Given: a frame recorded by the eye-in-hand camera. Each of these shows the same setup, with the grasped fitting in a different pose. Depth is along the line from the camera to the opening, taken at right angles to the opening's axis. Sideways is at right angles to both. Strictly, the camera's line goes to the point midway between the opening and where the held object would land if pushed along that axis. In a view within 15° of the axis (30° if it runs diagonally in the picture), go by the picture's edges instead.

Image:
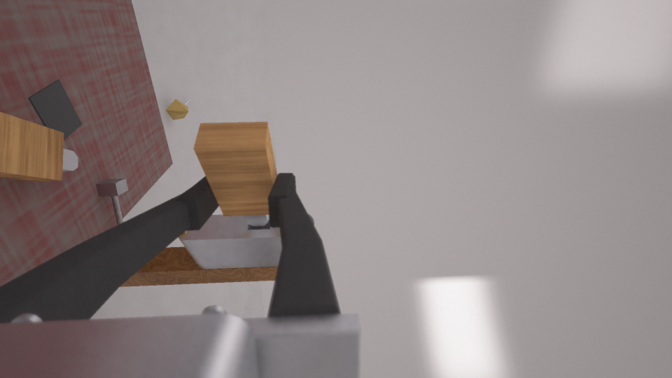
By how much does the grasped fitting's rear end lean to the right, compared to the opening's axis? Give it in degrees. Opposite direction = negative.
0
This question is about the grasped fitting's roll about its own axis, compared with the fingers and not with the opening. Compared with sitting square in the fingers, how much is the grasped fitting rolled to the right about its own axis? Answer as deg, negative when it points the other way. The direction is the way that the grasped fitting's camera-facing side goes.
0
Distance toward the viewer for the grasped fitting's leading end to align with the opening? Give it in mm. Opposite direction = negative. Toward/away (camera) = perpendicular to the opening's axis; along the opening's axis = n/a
0.0
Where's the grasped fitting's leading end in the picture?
[258, 223]
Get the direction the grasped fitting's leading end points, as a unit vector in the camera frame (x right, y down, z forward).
[-0.02, 0.60, 0.80]

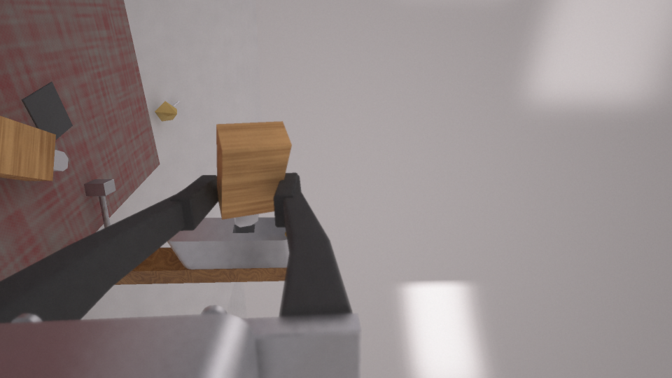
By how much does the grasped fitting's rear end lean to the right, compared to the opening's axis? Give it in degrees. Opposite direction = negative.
+10
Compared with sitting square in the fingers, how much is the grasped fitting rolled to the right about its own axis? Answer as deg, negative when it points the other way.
+17
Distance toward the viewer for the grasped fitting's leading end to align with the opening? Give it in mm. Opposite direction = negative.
-6.0
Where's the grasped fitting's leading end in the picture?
[245, 224]
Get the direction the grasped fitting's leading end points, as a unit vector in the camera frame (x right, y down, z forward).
[-0.25, 0.61, 0.75]
